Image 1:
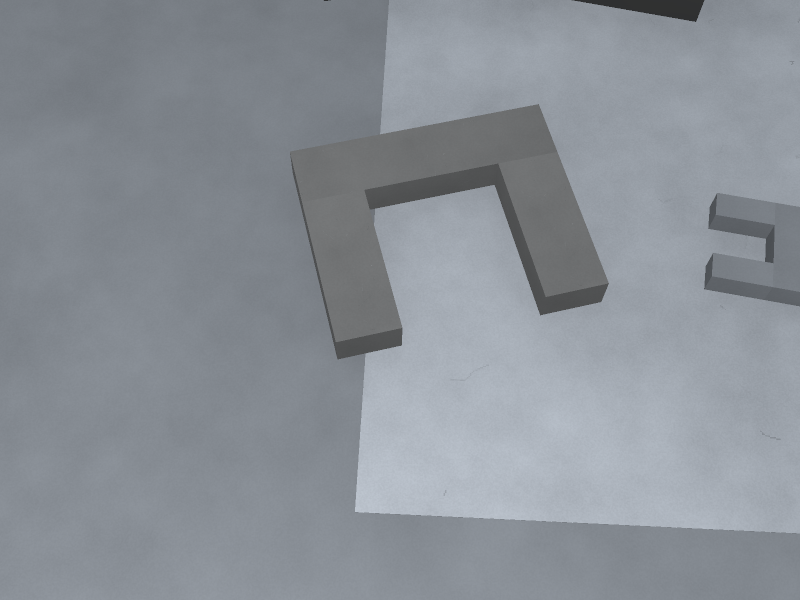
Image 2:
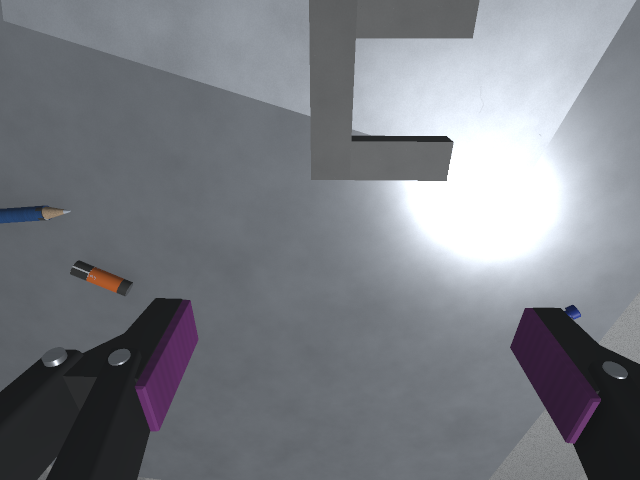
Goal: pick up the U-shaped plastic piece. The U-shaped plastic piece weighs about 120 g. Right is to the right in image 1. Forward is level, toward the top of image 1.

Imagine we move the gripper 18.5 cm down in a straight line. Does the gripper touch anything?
Yes
